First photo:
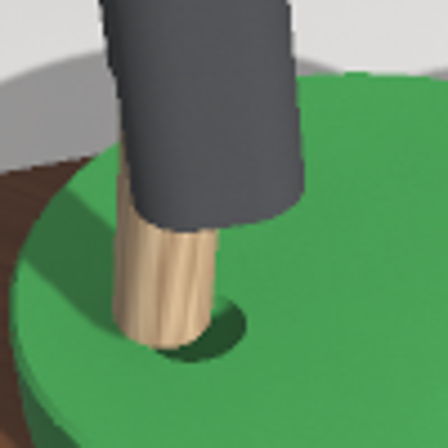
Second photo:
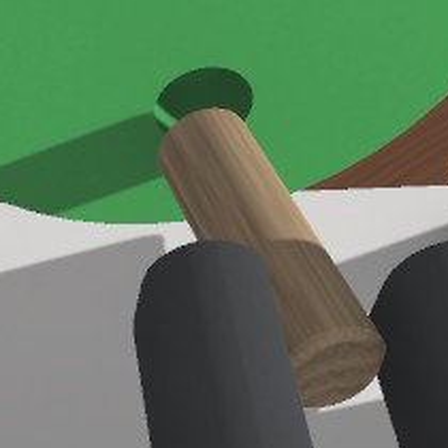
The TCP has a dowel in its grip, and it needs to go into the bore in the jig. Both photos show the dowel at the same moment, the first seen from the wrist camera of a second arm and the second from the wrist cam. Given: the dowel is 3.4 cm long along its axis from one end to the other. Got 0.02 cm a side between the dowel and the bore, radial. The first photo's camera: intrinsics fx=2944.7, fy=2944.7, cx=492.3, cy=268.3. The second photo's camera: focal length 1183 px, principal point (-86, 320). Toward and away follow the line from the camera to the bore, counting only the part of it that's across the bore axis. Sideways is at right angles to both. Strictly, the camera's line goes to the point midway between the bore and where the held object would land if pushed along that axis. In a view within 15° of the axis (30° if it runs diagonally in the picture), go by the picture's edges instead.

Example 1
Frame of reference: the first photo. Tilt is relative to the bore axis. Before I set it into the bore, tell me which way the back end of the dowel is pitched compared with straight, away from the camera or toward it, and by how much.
Toward the camera by 9°
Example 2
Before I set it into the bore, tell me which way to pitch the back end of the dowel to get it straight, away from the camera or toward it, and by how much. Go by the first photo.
Away from the camera by 9°
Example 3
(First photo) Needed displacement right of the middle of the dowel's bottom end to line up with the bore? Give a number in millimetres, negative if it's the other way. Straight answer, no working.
+3
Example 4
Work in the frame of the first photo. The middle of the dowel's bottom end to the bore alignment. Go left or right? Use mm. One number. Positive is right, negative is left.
+3
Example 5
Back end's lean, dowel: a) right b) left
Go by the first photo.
a
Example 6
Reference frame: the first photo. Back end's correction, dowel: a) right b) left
b
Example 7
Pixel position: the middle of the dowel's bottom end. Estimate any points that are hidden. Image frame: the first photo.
(161, 315)
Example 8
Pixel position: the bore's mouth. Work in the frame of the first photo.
(195, 327)
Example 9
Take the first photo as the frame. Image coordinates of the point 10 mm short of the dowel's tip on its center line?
(165, 248)
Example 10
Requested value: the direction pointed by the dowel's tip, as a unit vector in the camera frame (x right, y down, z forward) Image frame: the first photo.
[-0.12, 0.65, 0.75]
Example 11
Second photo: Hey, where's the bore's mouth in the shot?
(203, 106)
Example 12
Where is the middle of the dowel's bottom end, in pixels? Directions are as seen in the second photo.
(199, 143)
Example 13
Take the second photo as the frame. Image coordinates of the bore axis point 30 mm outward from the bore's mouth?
(257, 332)
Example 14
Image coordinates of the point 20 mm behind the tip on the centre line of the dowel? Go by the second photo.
(271, 267)
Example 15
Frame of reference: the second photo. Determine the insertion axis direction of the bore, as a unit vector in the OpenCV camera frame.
[0.00, -0.77, 0.64]
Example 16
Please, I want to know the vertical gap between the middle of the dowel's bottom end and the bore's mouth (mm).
2
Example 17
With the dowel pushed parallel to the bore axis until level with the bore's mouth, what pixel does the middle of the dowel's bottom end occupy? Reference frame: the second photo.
(196, 129)
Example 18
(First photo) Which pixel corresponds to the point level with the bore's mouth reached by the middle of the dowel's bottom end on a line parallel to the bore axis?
(164, 331)
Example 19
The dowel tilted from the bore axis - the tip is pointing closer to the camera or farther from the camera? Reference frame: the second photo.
Farther
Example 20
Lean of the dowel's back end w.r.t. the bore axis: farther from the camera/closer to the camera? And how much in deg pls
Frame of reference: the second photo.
3 degrees closer
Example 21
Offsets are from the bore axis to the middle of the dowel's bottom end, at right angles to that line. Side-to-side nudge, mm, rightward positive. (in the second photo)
1 mm
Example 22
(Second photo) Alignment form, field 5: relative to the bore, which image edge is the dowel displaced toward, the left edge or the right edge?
Left edge
